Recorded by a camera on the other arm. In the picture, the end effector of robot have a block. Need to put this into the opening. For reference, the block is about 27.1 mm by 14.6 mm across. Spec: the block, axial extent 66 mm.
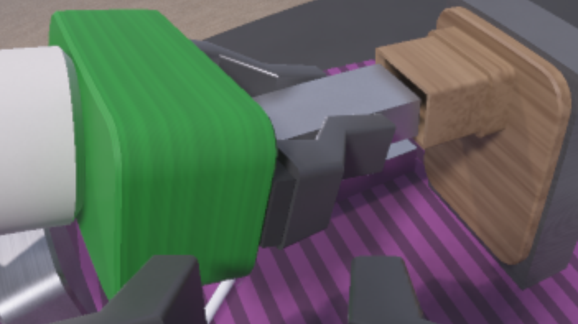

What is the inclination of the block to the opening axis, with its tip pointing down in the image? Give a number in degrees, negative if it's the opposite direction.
0
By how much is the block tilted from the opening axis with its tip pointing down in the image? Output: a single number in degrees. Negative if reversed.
0
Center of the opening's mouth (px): [399, 96]
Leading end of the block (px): [399, 98]
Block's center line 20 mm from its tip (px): [347, 112]
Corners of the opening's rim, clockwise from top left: [380, 58], [423, 96], [420, 137], [378, 97]
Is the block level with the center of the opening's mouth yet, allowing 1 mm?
Yes
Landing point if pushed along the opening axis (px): [399, 97]
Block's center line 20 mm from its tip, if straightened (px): [347, 112]
